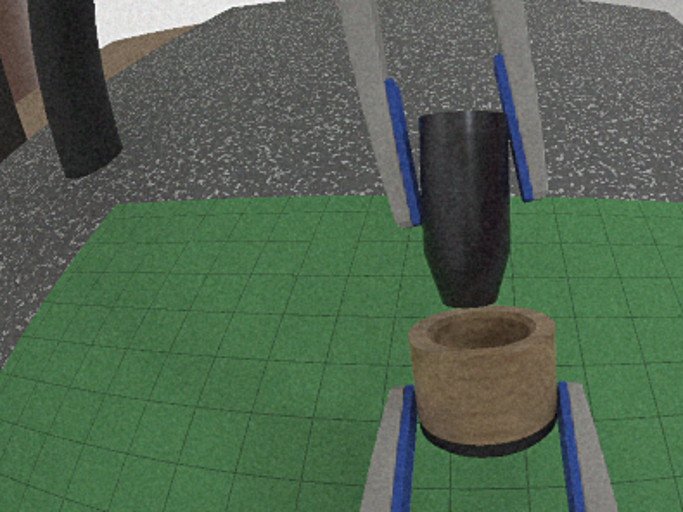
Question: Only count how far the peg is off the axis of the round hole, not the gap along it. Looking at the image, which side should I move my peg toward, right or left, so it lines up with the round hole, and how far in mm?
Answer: Right, 2.3 mm

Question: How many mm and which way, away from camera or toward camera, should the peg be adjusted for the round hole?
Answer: 3.1 mm toward the camera.

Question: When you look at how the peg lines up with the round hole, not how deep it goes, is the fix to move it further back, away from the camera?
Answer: No

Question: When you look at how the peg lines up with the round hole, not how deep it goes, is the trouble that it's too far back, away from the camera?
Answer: Yes

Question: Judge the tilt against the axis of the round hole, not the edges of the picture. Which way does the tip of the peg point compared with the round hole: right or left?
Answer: Left

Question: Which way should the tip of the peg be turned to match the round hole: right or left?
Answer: Right

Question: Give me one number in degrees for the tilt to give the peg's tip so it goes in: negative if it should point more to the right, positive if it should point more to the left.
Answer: -2°
